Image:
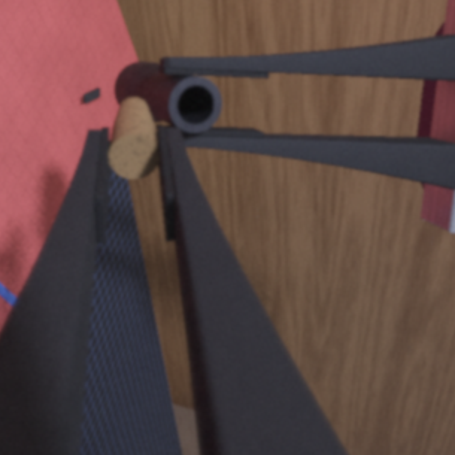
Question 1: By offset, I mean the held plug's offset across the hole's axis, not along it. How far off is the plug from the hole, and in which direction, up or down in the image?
9 mm down
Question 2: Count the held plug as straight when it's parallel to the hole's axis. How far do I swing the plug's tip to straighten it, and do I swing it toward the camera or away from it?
7°, toward the camera
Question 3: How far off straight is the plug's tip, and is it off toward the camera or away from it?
7°, away from the camera
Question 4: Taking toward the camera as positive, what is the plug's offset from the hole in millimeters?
22 mm
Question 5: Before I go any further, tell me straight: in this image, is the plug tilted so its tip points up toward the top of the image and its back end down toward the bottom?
Yes
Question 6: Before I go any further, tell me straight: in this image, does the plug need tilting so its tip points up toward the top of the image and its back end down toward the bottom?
No
